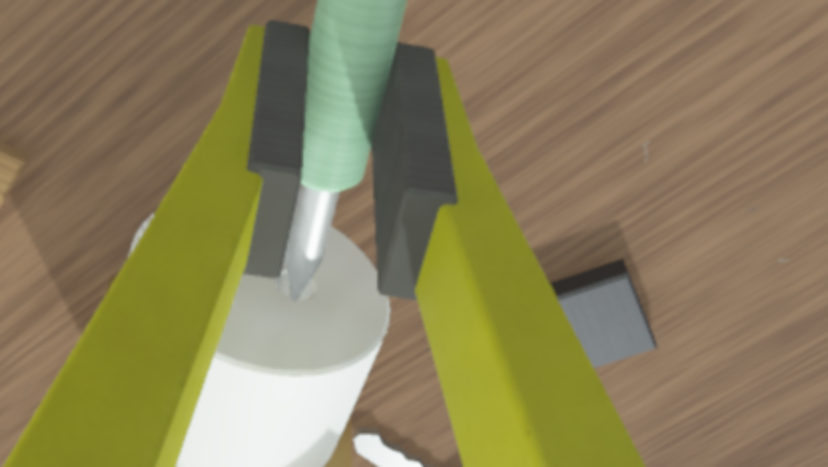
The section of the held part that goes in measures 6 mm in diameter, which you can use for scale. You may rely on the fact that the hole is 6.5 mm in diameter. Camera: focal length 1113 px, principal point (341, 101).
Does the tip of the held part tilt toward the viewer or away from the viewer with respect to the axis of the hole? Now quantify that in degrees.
2 degrees away

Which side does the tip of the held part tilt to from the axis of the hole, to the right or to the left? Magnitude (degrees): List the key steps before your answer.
Tip at (293, 299)
50 mm back along its center line: (356, 24)
If it were straight, that would be at (395, 32)
The difference has a component of 39.0 px to the left
At about 7.23 px/mm, that's 39.0 / 7.23 = 5.4 mm
Its tail end leans asin(5.4 / 50) = 6° that way, so its tip points to the right
Answer: 6 degrees right

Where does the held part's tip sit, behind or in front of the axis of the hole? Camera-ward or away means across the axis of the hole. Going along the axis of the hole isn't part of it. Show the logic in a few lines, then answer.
Tip at (293, 299), hole at (295, 284)
Gap along the axis ≈ 1.4 mm
Pushed straight in, it lands at (291, 306)
Its miss has a component of 21.7 px toward the viewer
Scale that way ≈ 3.87 px/mm
Offset = 21.7 / 3.87 = 5.6 mm
Answer: in front

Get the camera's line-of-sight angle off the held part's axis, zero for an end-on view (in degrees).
50

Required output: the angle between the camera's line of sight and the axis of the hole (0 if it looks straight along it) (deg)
52

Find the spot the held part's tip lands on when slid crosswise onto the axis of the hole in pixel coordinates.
(298, 278)
